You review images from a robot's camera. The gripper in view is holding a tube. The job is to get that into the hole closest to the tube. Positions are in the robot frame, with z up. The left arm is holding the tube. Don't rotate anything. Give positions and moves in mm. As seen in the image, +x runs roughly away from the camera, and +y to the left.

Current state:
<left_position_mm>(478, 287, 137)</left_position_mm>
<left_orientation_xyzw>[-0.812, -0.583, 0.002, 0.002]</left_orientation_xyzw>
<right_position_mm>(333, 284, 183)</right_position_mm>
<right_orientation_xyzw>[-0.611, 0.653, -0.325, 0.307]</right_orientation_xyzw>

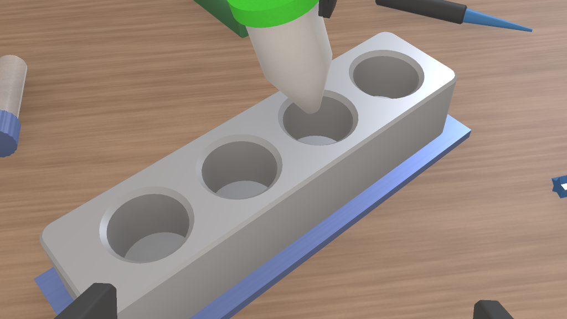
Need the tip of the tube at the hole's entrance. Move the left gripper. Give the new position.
(474, 285, 136)

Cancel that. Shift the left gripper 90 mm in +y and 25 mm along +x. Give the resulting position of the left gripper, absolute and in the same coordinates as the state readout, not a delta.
(503, 377, 137)
